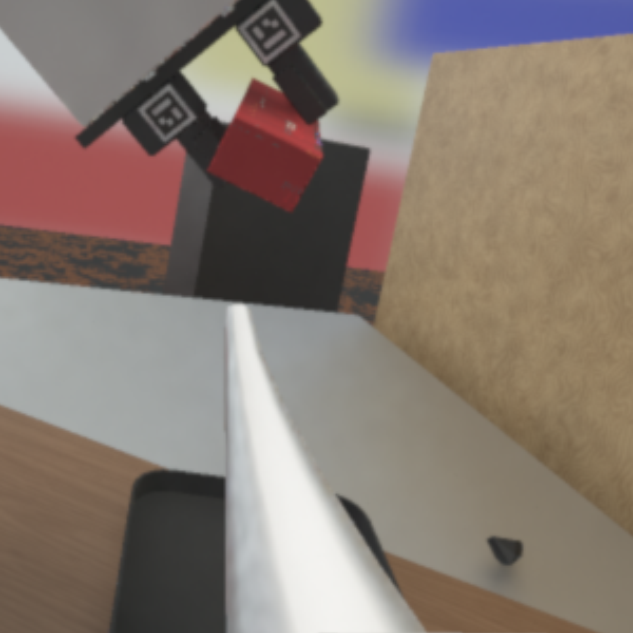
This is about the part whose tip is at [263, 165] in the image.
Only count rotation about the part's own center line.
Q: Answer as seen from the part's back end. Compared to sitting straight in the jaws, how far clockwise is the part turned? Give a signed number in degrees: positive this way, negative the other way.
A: 26
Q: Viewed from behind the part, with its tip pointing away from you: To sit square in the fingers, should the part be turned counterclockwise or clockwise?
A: counterclockwise
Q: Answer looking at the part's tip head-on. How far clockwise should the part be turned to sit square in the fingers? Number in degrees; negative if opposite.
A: 26
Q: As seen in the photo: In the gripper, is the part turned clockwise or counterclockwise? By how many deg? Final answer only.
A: counterclockwise, 26 degrees
